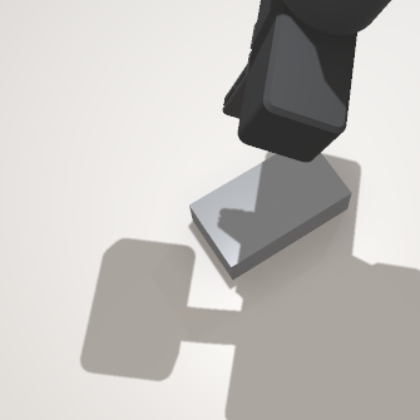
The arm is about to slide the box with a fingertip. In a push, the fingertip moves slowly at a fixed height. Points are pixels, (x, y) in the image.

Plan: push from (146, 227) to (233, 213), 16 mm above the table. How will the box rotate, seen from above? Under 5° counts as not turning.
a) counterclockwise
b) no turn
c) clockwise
b
